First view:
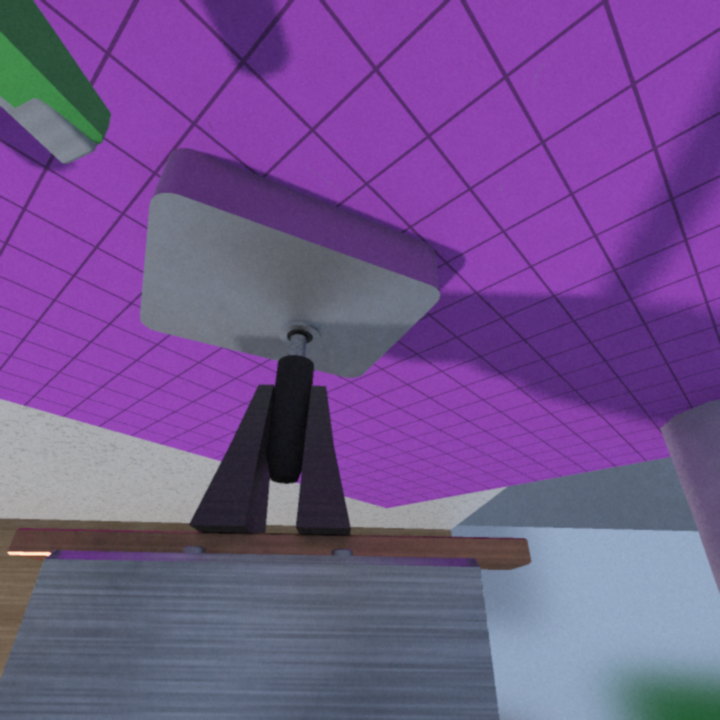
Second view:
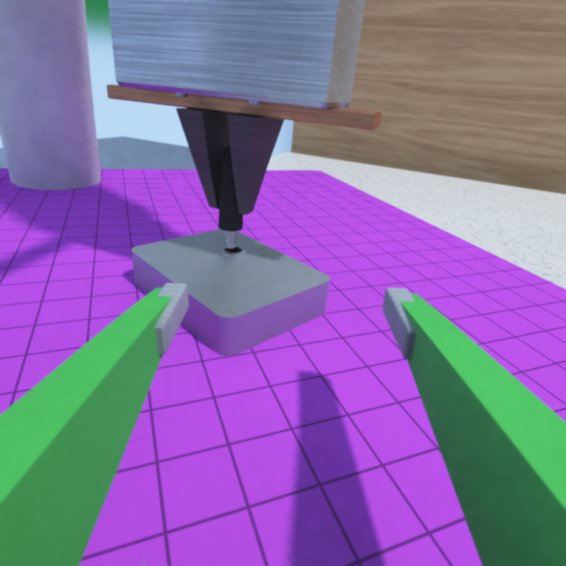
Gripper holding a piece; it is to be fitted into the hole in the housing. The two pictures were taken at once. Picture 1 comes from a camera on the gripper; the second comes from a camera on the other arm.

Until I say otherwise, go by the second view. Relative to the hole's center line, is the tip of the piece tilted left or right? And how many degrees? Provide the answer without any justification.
0.0 degrees
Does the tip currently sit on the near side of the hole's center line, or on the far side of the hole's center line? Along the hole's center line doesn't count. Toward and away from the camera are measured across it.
Near side
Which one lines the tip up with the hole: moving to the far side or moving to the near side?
Far side
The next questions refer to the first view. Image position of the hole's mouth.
(299, 336)
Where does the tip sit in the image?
(298, 337)
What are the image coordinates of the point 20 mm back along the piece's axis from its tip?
(293, 388)
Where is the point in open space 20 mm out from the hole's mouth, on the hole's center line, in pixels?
(294, 387)
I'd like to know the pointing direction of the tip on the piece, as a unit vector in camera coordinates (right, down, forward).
[0.01, -0.85, 0.53]
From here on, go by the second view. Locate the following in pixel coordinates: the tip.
(230, 247)
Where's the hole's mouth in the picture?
(233, 249)
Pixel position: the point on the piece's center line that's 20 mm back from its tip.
(231, 209)
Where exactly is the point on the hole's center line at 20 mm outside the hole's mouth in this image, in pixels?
(234, 212)
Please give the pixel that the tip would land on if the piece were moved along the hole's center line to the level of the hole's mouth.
(230, 251)
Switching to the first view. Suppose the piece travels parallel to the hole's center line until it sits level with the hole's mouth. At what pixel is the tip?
(299, 331)
